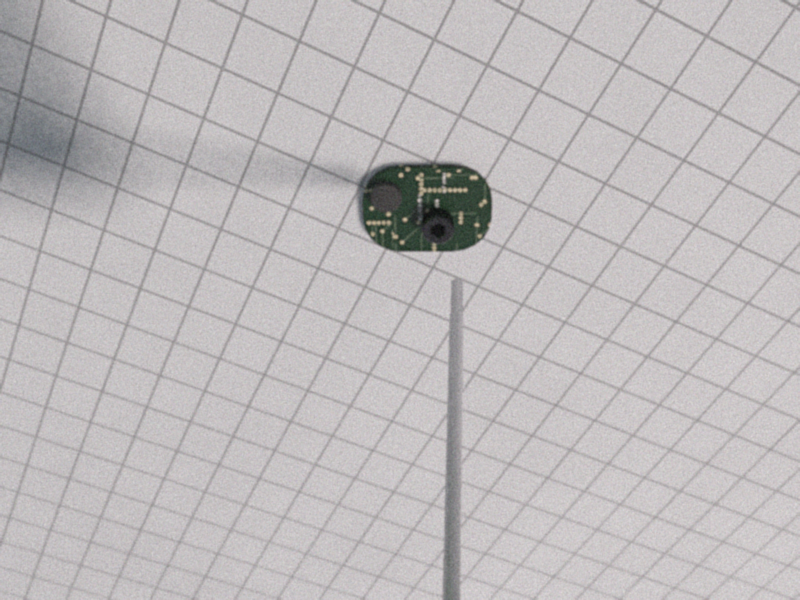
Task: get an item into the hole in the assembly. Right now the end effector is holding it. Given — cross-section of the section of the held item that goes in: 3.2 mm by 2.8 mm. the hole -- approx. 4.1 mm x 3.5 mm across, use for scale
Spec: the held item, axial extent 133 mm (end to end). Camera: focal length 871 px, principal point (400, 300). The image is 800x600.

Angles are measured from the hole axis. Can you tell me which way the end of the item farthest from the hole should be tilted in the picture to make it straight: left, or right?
Right
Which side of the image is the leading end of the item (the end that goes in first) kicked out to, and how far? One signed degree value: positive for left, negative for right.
-4°
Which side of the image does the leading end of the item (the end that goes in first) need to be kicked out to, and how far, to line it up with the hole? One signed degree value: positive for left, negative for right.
4°
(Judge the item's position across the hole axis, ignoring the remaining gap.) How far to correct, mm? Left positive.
3.8 mm
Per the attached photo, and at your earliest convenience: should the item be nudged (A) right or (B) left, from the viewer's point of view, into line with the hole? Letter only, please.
B
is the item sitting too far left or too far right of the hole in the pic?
too far right
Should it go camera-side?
No.
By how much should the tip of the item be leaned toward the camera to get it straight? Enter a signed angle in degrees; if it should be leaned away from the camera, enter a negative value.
-14°
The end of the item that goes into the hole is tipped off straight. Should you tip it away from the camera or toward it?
away
